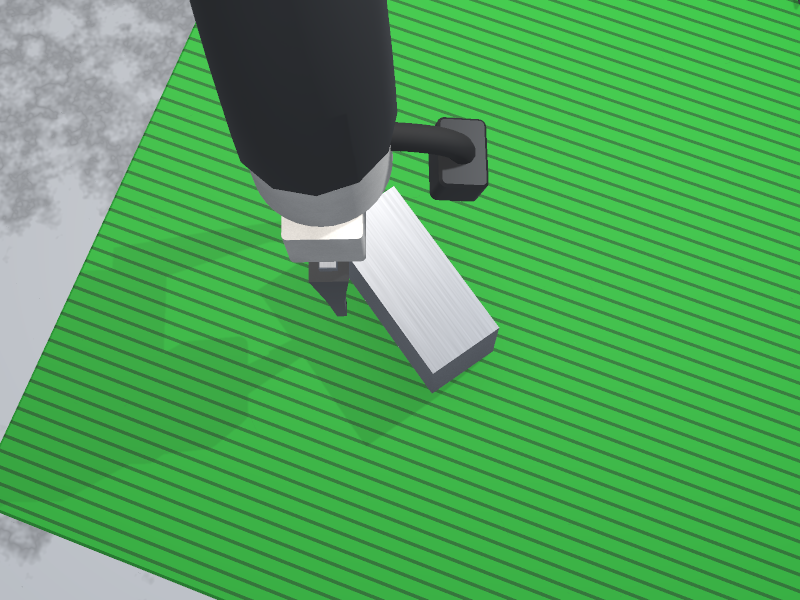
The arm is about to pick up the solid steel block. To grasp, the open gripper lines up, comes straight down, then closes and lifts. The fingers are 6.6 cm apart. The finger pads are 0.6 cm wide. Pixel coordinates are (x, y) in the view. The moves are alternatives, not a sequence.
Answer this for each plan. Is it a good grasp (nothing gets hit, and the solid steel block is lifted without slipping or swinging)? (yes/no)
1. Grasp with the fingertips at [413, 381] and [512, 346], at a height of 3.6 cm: no
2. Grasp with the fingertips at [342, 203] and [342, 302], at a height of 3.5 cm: no
